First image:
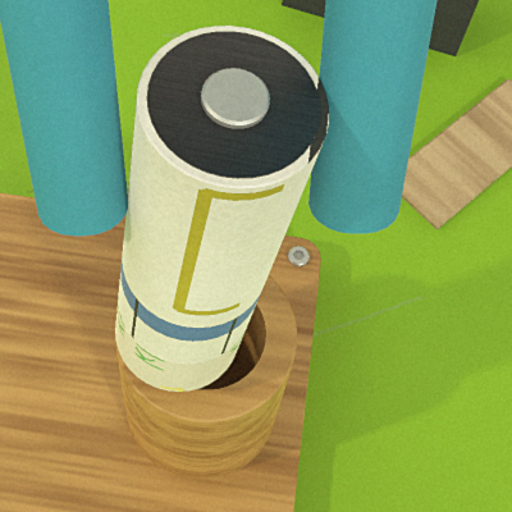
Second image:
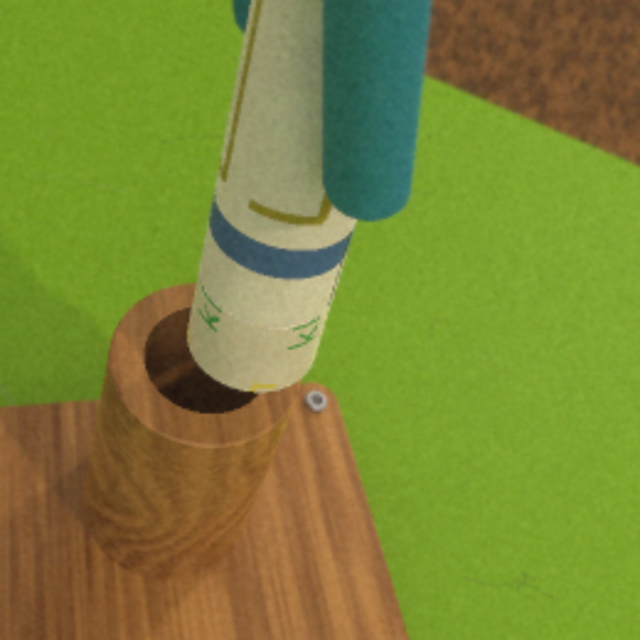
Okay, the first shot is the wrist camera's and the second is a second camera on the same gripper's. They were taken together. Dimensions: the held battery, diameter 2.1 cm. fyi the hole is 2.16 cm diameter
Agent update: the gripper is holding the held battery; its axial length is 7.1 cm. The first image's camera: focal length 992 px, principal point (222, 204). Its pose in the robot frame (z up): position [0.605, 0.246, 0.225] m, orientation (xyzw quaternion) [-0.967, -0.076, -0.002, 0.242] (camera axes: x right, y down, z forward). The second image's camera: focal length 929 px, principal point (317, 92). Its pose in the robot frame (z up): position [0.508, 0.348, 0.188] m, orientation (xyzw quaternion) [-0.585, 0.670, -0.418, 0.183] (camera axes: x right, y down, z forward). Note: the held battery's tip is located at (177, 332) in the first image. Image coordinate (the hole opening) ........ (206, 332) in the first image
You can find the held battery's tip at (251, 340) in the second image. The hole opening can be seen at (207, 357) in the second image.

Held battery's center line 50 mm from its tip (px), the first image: (212, 190)
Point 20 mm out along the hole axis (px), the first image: (209, 288)
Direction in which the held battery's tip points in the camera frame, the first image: [-0.13, 0.47, 0.87]
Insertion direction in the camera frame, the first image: [-0.04, 0.47, 0.88]
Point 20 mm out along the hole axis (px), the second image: (229, 280)
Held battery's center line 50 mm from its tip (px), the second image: (315, 82)
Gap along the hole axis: 10 mm
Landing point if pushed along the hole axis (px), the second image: (239, 378)
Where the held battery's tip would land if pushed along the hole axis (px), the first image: (177, 352)

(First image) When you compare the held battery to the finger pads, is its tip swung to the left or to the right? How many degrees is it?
Left, 7°

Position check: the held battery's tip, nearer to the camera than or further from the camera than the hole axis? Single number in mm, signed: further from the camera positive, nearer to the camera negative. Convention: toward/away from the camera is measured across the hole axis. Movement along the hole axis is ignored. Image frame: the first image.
-4

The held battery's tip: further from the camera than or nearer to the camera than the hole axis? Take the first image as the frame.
Nearer

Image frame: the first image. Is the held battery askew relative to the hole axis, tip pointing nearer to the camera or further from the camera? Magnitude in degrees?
0°

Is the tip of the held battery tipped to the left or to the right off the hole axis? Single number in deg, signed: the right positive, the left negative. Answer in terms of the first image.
-5

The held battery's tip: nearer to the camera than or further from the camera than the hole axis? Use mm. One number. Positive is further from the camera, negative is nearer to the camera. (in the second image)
-2

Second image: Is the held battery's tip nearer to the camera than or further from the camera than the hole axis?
Nearer
